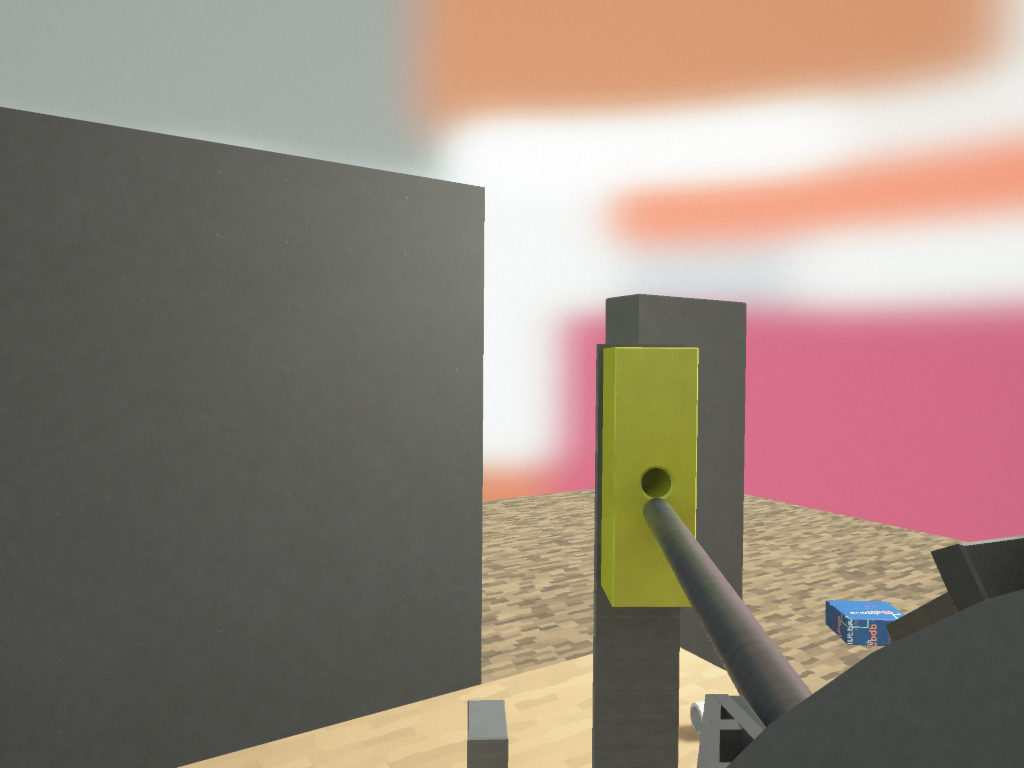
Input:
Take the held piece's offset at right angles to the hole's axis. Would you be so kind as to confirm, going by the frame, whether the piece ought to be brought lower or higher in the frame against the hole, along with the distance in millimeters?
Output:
Higher, 8.7 mm
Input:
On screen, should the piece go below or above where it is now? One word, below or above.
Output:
above
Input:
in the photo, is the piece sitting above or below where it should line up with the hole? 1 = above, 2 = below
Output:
2
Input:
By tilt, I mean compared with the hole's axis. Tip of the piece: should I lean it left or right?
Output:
Left.
